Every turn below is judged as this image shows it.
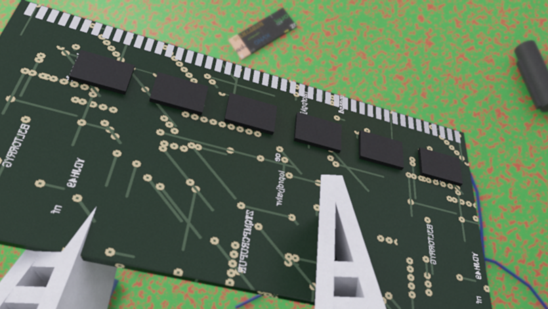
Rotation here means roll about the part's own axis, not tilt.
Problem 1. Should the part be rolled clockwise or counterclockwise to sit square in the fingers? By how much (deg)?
Counterclockwise, 20°
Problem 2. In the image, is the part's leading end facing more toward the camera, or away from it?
Away
